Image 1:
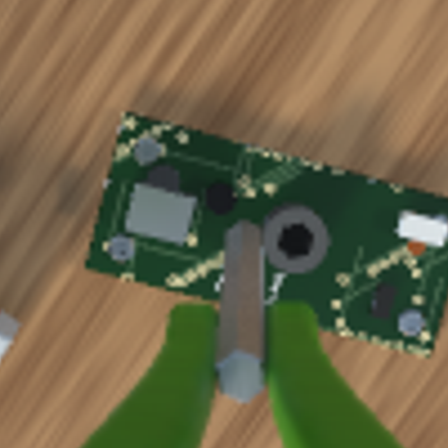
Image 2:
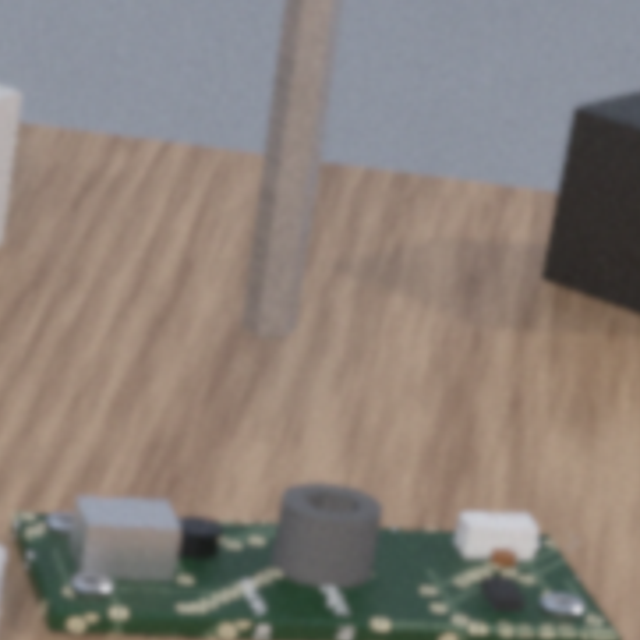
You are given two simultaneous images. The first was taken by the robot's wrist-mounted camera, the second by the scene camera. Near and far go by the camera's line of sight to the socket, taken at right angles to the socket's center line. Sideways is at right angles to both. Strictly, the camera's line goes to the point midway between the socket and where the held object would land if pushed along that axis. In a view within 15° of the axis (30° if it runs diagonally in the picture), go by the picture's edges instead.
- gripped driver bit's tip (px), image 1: (245, 238)
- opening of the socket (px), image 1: (295, 241)
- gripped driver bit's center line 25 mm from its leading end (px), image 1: (244, 271)
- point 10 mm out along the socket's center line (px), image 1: (301, 249)
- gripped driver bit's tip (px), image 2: (268, 330)
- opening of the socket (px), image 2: (332, 502)
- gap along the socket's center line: 21 mm
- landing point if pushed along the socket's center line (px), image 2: (240, 496)
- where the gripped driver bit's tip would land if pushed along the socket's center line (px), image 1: (238, 221)
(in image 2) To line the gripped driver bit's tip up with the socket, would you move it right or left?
right
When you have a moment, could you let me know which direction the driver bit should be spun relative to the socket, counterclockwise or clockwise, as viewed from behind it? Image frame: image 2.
Clockwise
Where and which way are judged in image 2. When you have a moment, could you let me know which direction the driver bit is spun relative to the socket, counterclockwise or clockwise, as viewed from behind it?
Counterclockwise
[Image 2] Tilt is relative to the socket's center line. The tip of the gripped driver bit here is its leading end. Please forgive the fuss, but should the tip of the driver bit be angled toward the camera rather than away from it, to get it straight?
Yes
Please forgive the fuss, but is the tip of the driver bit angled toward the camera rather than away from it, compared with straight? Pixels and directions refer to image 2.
No
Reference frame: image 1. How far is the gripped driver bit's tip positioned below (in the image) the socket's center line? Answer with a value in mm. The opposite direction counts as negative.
-3
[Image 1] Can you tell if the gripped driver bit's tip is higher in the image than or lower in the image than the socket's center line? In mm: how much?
3 mm higher
